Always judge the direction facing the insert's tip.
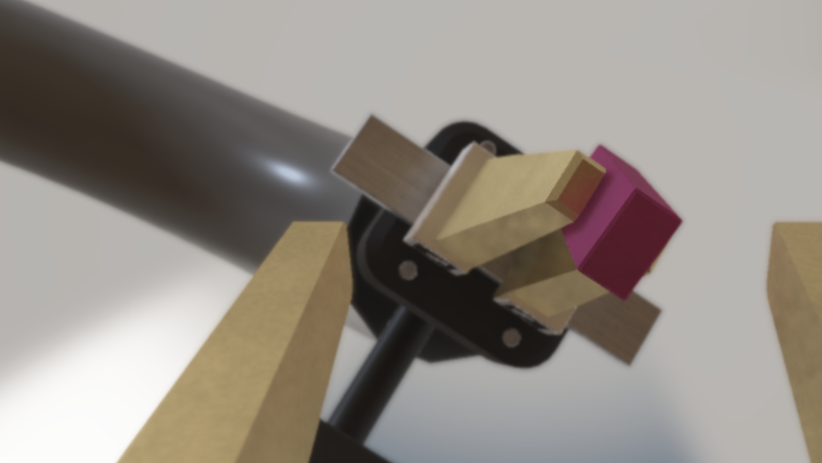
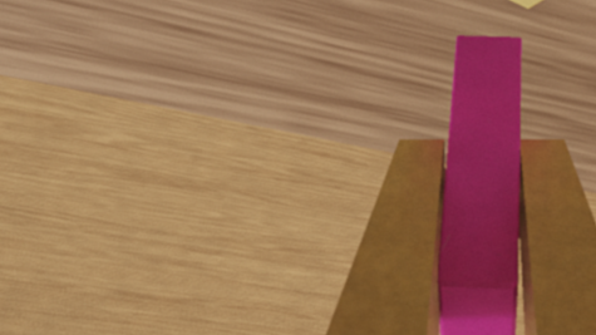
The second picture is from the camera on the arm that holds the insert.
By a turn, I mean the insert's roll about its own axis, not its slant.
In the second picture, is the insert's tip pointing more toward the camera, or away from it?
away
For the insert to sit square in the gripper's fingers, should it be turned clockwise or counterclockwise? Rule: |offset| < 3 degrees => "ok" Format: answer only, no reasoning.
ok
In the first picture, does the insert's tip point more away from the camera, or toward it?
toward
